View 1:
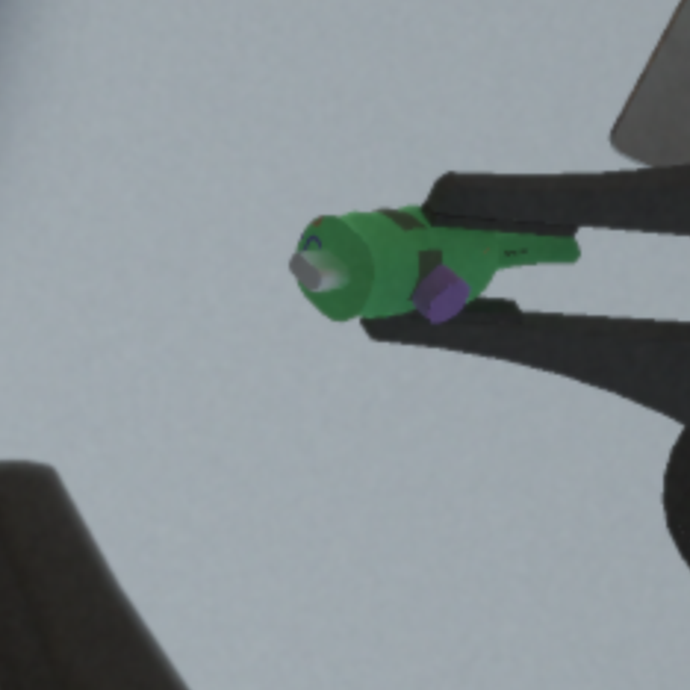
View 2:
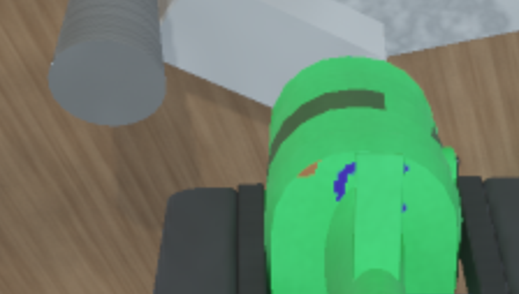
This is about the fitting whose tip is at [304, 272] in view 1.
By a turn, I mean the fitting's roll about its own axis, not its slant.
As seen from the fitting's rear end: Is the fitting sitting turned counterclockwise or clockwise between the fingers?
Clockwise
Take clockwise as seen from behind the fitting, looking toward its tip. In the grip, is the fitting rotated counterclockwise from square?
No
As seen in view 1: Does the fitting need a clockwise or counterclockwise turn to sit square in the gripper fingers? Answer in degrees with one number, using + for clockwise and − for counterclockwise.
3
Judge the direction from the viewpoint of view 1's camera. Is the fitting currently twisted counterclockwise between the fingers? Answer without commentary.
Yes
